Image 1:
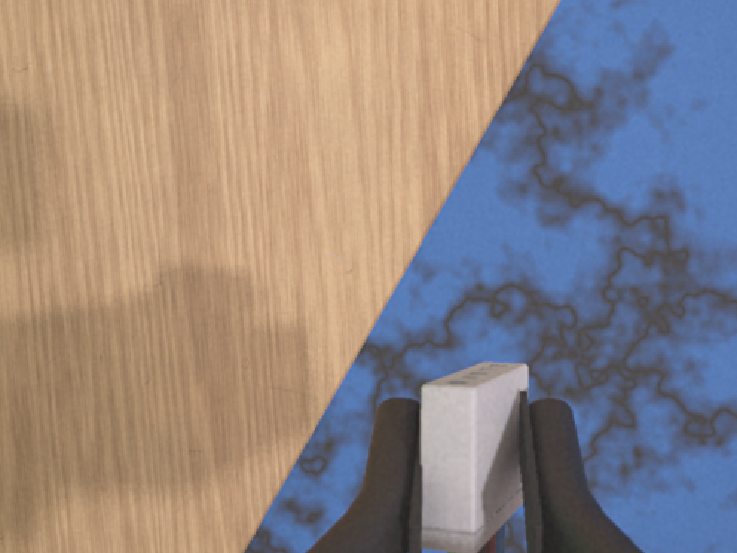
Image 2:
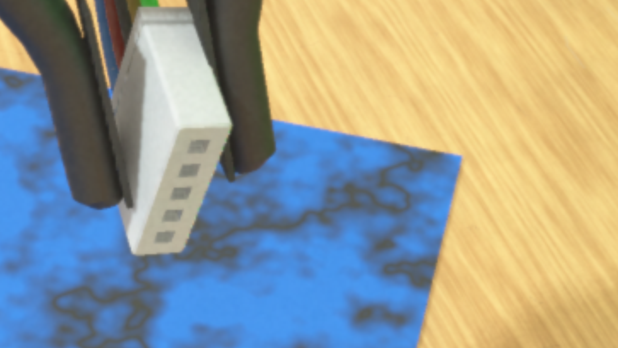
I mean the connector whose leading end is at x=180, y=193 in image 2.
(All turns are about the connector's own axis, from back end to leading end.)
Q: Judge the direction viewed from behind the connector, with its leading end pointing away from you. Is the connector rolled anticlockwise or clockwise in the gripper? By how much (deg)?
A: 18° anticlockwise
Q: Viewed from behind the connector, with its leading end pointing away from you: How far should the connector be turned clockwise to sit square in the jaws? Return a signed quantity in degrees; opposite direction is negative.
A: 18
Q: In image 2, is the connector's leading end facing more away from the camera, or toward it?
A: toward
